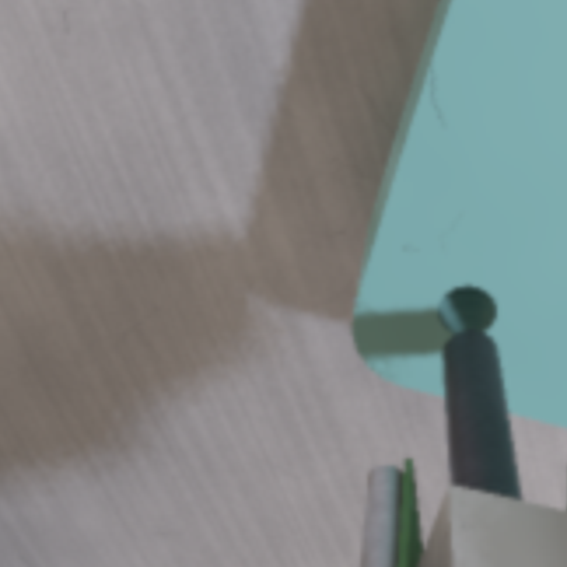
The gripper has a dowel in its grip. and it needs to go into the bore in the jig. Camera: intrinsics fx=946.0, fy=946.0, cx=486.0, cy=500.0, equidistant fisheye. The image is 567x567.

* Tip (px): (470, 354)
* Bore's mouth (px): (467, 311)
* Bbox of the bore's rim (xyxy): [437, 285, 497, 336]
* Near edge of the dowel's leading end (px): (469, 329)
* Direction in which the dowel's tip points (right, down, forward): [-0.07, -0.61, 0.79]
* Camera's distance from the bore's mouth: 10.5 cm
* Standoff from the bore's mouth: 5.8 mm
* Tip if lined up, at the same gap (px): (468, 339)
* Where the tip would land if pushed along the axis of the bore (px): (469, 326)
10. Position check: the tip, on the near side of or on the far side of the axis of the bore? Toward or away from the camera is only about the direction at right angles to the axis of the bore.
Far side
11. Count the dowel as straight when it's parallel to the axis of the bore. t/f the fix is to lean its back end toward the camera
false
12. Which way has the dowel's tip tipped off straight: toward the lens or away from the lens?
Away from the lens, by 4°.
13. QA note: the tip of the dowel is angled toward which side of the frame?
Left
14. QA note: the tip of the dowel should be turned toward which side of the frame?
Right
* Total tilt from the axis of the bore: 5°
